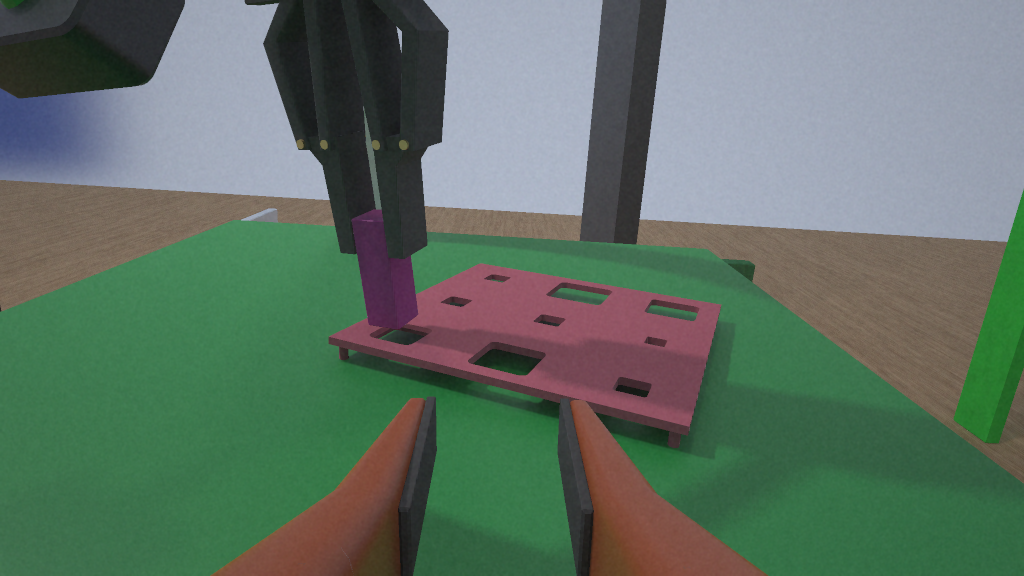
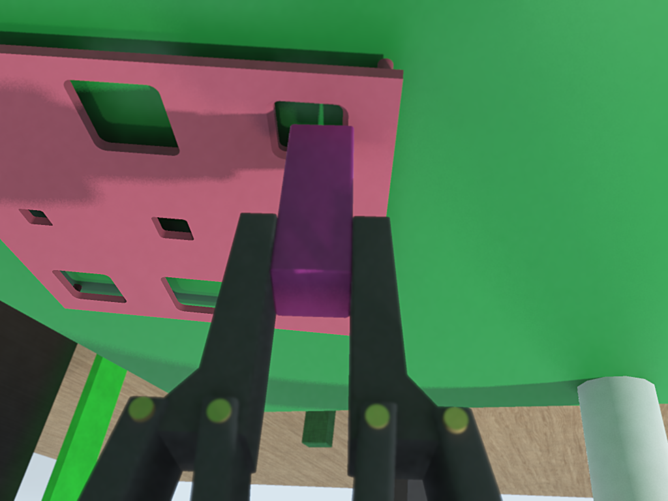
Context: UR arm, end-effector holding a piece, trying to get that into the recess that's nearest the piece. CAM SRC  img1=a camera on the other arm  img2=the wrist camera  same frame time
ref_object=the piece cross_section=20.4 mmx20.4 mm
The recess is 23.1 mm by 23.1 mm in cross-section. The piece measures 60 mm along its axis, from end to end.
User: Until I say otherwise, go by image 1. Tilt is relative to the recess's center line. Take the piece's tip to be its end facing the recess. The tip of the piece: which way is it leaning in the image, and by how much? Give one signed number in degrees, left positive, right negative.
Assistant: -7.6°

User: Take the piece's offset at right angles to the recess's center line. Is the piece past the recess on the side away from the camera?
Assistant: Yes

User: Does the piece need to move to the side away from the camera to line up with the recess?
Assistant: No

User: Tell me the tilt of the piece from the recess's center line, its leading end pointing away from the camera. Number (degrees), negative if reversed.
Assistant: 3.7

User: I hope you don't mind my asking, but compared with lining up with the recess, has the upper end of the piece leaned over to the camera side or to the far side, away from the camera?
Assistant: Camera side
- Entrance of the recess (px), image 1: (401, 332)
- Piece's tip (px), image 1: (393, 319)
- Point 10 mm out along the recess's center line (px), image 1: (401, 315)
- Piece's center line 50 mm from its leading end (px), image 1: (381, 233)
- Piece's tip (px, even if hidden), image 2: (322, 149)
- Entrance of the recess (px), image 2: (308, 133)
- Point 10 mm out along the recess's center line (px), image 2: (304, 155)
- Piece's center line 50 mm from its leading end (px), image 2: (313, 265)
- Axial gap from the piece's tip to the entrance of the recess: 6 mm
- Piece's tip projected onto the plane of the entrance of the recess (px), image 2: (324, 136)
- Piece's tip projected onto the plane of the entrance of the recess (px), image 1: (393, 330)
